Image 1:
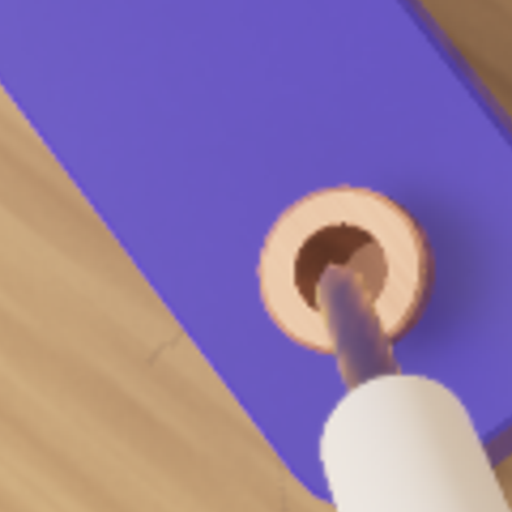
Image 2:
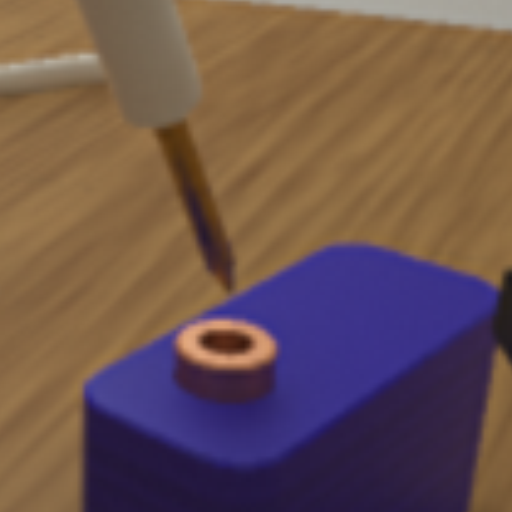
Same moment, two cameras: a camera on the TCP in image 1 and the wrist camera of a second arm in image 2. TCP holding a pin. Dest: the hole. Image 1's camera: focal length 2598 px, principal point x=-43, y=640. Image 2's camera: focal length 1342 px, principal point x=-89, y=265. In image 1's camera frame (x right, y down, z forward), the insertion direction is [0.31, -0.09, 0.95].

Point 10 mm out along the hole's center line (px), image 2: x=232, y=256
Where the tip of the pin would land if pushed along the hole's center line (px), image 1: x=348, y=271
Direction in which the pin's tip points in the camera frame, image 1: [0.00, -0.46, 0.89]
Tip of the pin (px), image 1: x=331, y=266
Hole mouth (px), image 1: x=340, y=270
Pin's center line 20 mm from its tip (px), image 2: x=181, y=156
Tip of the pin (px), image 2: x=230, y=292
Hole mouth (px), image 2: x=226, y=341

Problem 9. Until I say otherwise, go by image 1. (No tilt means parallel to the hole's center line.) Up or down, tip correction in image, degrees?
Down 22°

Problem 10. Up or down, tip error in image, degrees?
Up 22°

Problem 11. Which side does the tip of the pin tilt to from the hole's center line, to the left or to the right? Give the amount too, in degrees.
Left, 16°

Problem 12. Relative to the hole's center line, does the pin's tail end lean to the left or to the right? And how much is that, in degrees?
Right, 16°
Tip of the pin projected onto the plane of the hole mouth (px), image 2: x=226, y=344
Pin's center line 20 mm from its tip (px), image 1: x=376, y=389
